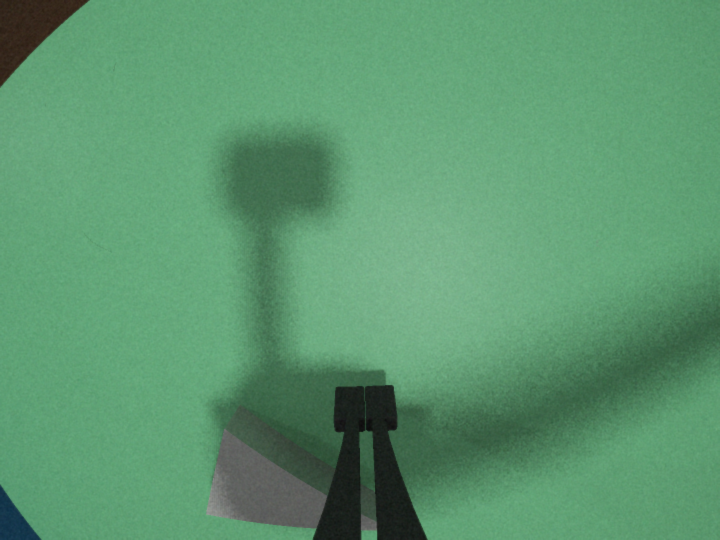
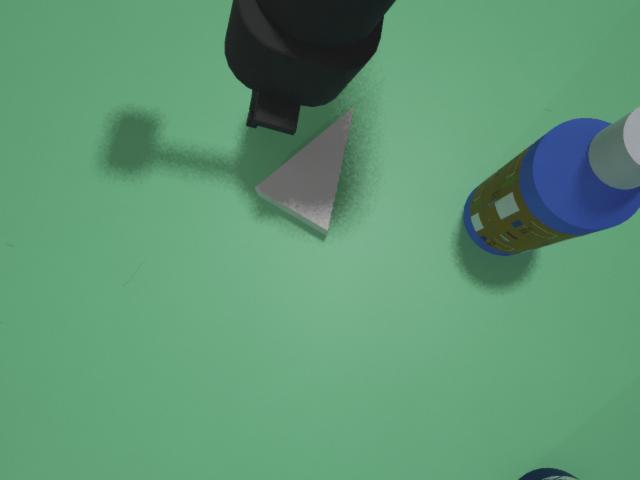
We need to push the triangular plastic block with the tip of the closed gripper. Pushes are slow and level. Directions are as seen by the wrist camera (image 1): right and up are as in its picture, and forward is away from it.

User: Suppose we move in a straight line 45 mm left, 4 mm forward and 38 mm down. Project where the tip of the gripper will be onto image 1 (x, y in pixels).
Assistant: (260, 464)

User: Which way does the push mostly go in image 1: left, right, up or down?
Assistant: left

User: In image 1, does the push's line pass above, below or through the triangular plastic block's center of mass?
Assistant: Above it

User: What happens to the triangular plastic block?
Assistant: It slides, and turns counterclockwise by about 35° (seen from above).
